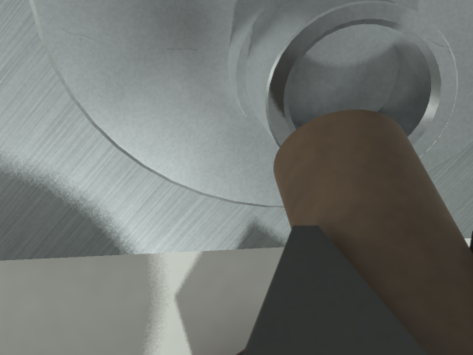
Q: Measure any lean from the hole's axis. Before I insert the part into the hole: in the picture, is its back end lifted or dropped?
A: Dropped
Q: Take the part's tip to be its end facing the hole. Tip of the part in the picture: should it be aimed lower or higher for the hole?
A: lower
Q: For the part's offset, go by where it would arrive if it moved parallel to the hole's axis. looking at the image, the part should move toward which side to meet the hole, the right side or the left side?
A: the right side
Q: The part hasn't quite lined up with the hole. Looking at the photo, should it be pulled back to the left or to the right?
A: It should be pulled back to the right.
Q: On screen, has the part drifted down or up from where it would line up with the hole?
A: Down
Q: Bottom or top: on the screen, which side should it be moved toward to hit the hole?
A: top
